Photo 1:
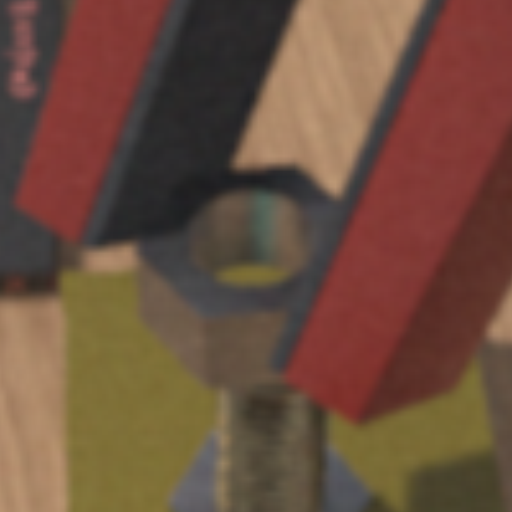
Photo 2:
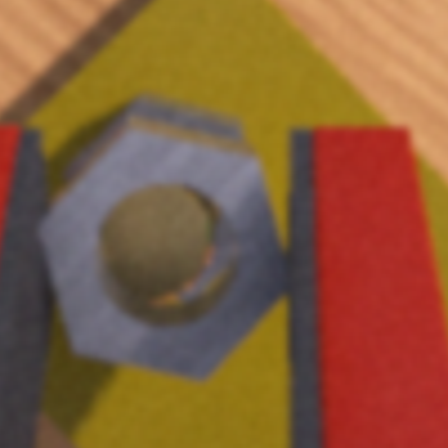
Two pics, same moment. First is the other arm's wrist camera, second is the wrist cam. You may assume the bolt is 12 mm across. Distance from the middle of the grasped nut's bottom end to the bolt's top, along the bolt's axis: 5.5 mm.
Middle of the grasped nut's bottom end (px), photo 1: (253, 311)
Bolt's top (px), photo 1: (277, 348)
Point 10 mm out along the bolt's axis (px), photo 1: (280, 281)
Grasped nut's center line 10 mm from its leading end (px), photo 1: (251, 239)
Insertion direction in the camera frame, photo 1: [0.01, 0.65, 0.76]
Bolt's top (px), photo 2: (149, 241)
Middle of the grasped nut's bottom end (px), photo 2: (167, 234)
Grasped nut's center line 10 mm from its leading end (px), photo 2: (166, 254)
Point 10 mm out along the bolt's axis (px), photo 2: (141, 261)
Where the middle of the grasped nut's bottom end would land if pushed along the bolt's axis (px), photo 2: (170, 225)
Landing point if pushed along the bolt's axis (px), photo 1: (252, 347)
